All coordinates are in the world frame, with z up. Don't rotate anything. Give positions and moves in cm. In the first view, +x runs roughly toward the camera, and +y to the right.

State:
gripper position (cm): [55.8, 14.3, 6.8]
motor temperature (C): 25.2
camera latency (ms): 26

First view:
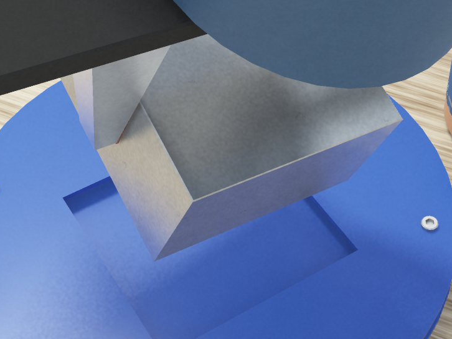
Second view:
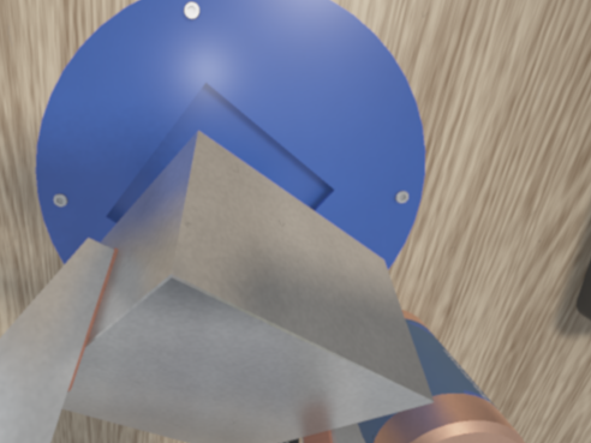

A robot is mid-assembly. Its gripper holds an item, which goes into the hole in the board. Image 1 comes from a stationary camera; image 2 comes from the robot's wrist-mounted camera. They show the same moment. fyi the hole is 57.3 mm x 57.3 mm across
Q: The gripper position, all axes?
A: [55.8, 14.3, 6.8]
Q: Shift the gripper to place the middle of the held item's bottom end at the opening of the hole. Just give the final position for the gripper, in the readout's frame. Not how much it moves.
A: [55.7, 14.2, 2.7]
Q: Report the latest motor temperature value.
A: 25.2 C
